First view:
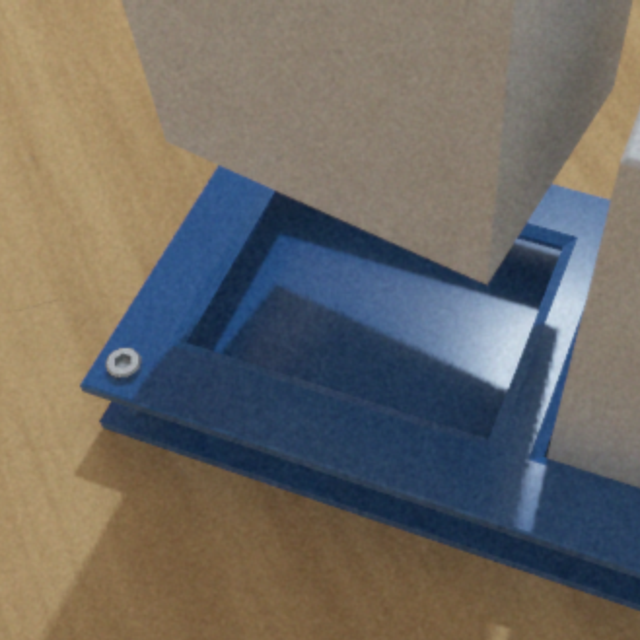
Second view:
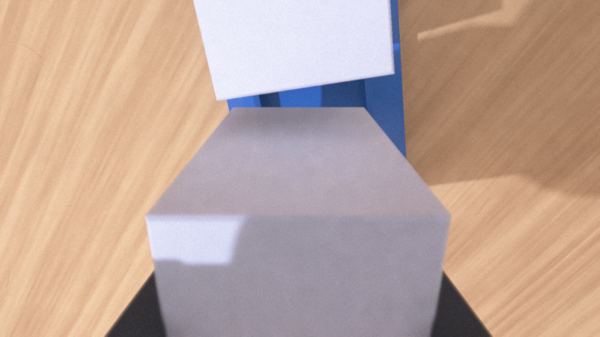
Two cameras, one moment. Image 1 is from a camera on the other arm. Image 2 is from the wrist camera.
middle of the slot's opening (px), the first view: [380, 288]
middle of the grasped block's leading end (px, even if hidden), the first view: [393, 117]
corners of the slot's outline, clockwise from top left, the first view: [287, 164], [563, 242], [488, 435], [184, 338]
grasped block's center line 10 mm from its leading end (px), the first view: [391, 61]
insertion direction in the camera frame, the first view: [0.00, 0.47, 0.88]
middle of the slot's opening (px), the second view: [319, 151]
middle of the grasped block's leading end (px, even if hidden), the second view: [298, 183]
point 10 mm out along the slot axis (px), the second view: [320, 159]
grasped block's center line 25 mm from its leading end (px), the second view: [298, 219]
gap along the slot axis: 30 mm
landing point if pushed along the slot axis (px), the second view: [300, 153]
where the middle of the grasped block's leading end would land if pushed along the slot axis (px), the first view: [396, 254]
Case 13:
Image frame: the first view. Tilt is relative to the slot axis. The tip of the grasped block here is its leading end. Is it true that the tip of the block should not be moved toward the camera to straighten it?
No
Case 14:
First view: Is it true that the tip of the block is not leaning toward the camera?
Yes
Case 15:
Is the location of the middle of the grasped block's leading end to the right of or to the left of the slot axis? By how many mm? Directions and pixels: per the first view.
right, 3 mm
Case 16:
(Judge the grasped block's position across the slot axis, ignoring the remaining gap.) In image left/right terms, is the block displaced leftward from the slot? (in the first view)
No
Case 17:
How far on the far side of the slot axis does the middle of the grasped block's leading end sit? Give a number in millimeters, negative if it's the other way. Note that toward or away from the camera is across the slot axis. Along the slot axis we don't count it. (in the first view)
7
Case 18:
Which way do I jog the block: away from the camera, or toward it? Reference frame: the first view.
toward
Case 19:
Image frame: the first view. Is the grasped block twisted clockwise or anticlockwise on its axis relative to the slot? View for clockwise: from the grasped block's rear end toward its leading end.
clockwise
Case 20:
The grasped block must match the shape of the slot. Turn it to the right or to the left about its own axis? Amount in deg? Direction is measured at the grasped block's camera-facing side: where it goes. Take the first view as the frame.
right, 9°
